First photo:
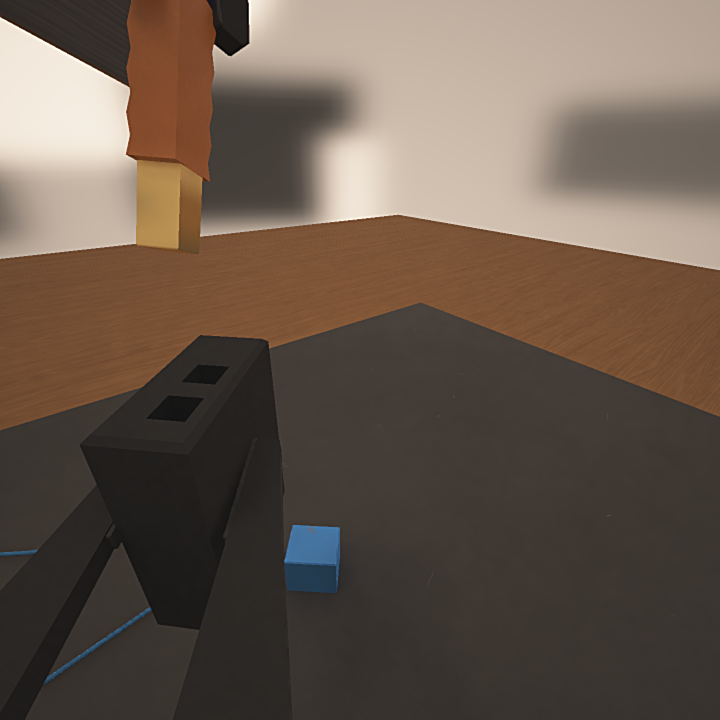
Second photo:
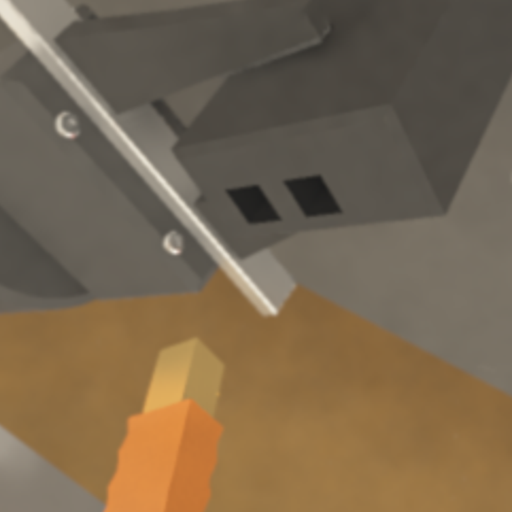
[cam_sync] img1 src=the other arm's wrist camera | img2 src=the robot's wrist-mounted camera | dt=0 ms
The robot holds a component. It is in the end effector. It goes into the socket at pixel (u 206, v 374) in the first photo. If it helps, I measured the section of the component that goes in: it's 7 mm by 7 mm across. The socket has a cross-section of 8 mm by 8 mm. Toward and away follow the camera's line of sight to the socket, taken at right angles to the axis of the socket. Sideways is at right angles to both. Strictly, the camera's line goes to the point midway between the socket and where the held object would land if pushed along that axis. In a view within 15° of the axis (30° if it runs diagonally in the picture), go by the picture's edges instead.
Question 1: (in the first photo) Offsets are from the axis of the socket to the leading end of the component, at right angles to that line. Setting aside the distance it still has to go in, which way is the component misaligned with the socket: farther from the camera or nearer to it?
Nearer
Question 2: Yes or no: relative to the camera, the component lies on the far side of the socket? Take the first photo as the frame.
No
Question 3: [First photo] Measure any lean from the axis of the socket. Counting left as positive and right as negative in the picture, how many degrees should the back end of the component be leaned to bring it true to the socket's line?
12.8°
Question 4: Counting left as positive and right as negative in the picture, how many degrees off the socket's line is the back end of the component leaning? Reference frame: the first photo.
-12.8°
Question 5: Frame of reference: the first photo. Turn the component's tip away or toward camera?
away
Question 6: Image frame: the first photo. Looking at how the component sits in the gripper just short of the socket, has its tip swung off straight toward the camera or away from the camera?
Its tip has swung 15.3° toward the camera.
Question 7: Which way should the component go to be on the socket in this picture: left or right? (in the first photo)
right
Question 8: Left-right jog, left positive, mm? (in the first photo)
-1.9 mm
